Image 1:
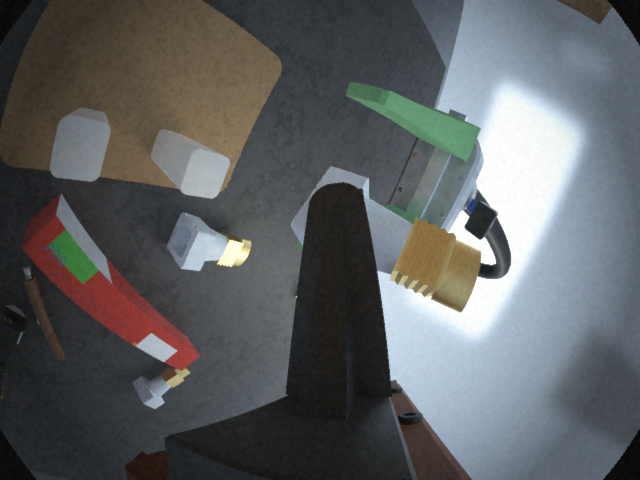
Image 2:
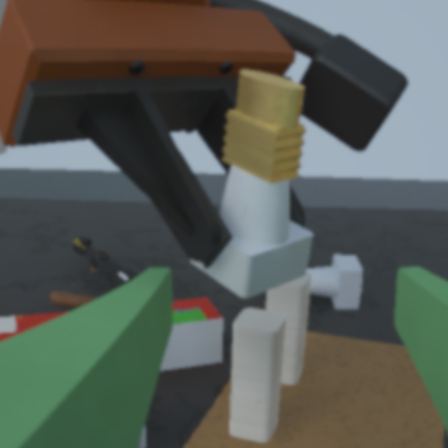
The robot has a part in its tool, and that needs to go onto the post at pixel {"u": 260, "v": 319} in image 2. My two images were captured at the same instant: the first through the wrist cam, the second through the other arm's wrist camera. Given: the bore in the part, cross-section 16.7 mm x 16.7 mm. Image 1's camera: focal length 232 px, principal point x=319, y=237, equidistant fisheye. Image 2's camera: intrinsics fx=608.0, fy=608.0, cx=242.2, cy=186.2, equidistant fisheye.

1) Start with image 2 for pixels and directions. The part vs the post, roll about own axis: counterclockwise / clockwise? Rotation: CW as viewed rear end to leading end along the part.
Clockwise
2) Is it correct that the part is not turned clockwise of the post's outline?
No
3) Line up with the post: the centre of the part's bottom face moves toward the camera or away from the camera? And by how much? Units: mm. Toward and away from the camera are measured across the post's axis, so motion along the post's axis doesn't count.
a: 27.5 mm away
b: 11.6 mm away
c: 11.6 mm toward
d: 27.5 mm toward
a
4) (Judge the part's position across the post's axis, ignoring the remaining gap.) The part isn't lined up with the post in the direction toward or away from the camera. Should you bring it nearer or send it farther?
Farther
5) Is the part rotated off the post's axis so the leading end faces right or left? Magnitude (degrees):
Left, 4.1 degrees
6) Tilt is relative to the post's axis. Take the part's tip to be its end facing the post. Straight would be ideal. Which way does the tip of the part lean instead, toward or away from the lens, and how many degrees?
Away from the lens, 7.7°
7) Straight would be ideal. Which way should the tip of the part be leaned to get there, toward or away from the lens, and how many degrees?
Toward the lens, 7.7°
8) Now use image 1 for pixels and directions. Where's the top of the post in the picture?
x=206, y=175
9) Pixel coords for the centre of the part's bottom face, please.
x=319, y=213
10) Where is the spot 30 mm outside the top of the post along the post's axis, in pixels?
x=258, y=212
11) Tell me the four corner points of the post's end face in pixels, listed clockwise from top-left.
x=194, y=146, x=232, y=158, x=216, y=199, x=178, y=193
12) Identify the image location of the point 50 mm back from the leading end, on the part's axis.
x=458, y=274
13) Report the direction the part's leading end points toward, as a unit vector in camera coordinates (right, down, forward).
[-0.85, -0.39, 0.36]
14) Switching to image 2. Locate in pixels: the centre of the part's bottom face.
x=247, y=268
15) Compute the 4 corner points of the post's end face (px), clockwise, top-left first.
x=245, y=307, x=287, y=314, x=276, y=333, x=231, y=325
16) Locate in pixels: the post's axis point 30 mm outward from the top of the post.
x=264, y=237
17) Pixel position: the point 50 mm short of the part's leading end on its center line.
x=268, y=96
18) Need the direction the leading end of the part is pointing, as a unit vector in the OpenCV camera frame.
[-0.10, 0.92, 0.37]
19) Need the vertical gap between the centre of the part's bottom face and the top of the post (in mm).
29.8 mm
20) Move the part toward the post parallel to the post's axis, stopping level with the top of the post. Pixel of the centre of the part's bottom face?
x=243, y=358
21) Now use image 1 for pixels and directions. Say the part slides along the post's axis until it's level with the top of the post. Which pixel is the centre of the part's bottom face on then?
x=264, y=182
